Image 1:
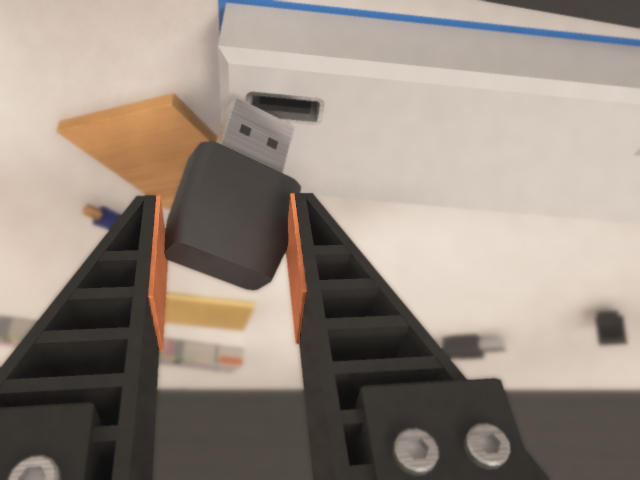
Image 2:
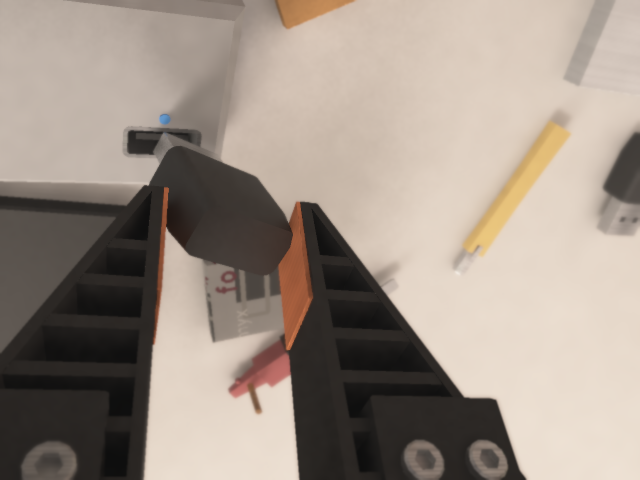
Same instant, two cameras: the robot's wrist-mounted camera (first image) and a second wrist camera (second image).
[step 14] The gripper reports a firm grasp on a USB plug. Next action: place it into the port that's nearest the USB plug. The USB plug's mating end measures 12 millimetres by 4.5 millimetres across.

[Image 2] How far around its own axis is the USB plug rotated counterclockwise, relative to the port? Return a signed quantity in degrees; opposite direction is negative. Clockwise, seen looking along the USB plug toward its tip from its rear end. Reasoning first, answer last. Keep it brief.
Across its tip, its midline runs from (180,163) to (191,143)
Matched to the port, that would run from (185,163) to (187,142)
So it's rolled about 25° clockwise
So: -25
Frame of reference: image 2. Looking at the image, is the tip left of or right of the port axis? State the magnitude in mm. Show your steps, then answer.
Tip at (186,153), port at (162,143)
Gap along the axis ≈ 2.8 mm
Pushed straight in, it lands at (184,144)
Its miss has a component of 21.2 px right
Scale that way ≈ 5.36 px/mm
Offset = 21.2 / 5.36 = 4.0 mm
So: right, 4.0 mm
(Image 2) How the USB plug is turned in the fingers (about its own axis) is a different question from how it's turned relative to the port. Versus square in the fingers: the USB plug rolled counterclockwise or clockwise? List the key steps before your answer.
Across its tip, its midline runs from (180,163) to (191,143)
Square in the fingers, that would run from (184,163) to (187,142)
So it's rolled about 23° clockwise
So: clockwise
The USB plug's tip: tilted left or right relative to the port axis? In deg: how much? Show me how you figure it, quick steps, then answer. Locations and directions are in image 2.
Tip at (186,153)
30 mm back along its center line: (241,241)
If it were straight, that would be at (210,264)
The difference has a component of 33.6 px right
At about 6.59 px/mm, that's 33.6 / 6.59 = 5.1 mm
Its rear end leans asin(5.1 / 30) = 10° that way, so its tip points left
So: left, 10 deg
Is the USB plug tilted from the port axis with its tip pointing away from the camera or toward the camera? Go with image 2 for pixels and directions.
away
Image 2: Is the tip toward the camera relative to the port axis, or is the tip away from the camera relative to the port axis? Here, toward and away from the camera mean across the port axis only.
away
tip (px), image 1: (261,117)
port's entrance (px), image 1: (284,108)
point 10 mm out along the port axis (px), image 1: (281,149)
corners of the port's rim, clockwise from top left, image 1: (250,94), (320,101), (317,122), (249,115)
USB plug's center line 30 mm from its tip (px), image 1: (218,265)
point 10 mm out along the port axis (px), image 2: (168,175)
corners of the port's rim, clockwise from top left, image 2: (127,129), (197,133), (194,156), (126,153)
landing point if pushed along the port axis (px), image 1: (262,106)
